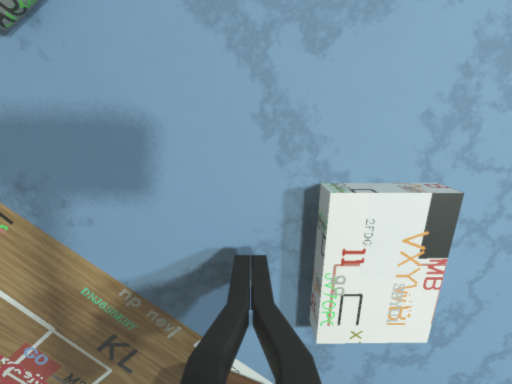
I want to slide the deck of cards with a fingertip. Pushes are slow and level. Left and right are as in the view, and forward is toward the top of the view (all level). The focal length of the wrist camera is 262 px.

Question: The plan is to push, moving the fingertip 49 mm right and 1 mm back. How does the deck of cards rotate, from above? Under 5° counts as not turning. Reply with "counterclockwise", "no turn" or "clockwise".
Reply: no turn

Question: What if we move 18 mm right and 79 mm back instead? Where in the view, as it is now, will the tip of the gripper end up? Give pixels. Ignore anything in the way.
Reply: (281, 380)

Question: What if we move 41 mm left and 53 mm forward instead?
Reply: (158, 167)
